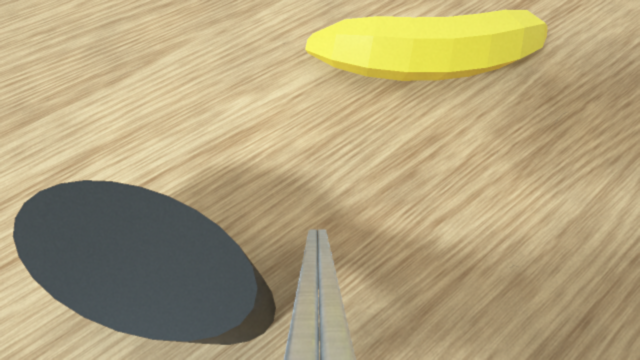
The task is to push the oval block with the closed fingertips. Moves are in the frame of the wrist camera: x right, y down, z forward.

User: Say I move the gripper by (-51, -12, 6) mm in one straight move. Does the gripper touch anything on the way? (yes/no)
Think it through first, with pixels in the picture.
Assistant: Path of the gripper's tip: (317, 237) to (192, 205)
Height above the table: 4 mm to 4 mm
After 10 mm, a finger hits the oval block at (258, 289).
Answer: yes
